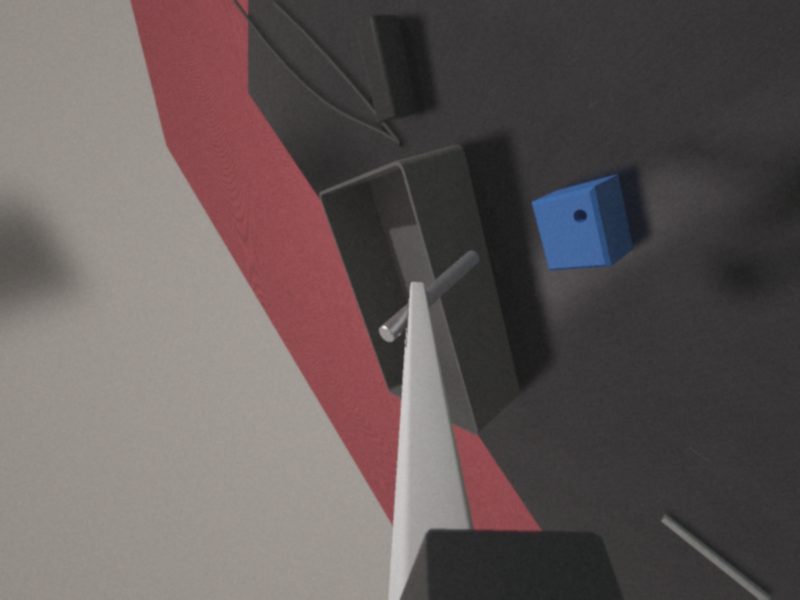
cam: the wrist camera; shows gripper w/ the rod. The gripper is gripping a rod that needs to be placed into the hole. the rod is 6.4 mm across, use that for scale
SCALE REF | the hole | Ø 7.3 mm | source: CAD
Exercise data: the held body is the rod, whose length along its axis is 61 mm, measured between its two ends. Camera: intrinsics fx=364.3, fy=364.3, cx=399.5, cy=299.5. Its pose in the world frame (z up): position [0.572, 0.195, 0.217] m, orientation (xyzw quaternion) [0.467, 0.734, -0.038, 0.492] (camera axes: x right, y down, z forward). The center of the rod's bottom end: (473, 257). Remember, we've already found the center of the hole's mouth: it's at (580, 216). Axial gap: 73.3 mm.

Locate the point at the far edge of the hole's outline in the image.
(574, 219)
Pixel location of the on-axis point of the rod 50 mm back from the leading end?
(405, 317)
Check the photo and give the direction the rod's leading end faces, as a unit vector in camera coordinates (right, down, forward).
[0.61, -0.50, 0.61]
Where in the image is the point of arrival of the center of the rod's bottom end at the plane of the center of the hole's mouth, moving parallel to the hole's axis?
(560, 210)
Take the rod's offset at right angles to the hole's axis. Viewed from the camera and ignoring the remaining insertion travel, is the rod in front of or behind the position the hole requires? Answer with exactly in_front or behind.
behind
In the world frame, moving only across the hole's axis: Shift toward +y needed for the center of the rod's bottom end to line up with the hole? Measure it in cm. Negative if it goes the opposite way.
1.06
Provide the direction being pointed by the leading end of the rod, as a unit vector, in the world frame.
[0.01, -0.20, -0.98]
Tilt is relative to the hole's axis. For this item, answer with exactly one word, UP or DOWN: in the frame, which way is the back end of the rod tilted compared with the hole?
DOWN
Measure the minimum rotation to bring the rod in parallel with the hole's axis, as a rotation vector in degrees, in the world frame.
[12, 1, 0]
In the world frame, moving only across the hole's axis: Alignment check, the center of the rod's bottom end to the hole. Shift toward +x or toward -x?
-x
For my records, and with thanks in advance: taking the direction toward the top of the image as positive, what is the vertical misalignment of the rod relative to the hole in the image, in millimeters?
+7.5 mm
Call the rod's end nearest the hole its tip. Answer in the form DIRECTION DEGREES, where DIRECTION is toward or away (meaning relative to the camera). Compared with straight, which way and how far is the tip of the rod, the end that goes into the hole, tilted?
away 7.4
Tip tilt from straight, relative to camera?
7.4° away from the camera.
